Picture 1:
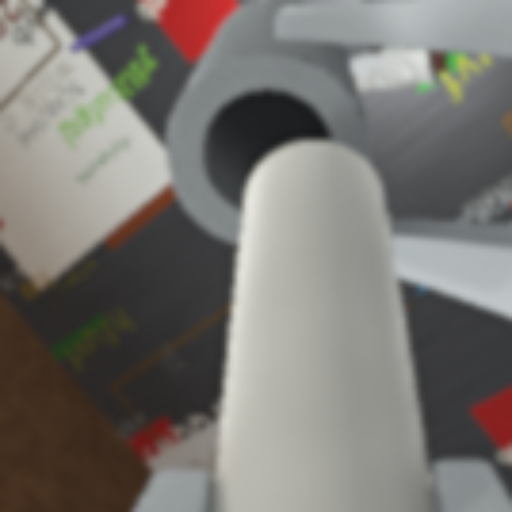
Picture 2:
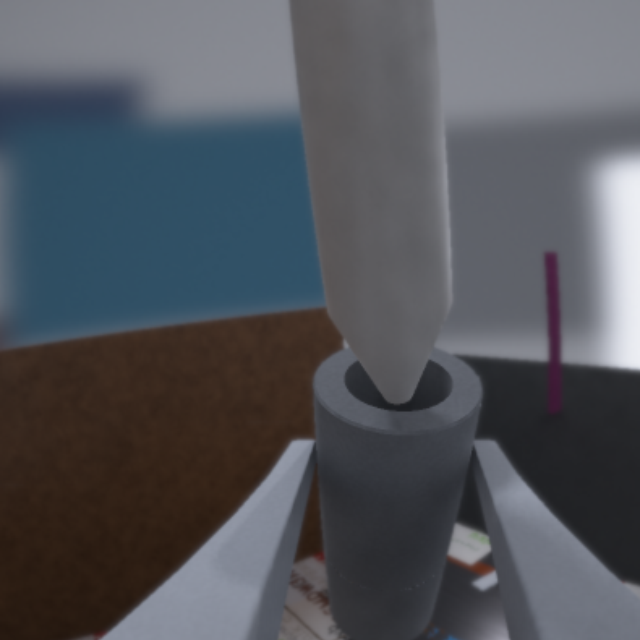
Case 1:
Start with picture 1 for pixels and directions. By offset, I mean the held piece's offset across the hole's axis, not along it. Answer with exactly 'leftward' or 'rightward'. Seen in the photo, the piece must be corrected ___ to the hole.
leftward

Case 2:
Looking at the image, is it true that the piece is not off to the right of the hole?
No

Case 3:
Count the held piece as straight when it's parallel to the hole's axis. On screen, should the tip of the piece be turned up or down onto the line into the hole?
down

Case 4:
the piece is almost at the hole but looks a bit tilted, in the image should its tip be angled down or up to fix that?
its tip should be angled down.

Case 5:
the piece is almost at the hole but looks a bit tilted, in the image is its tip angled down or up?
its tip is angled up.
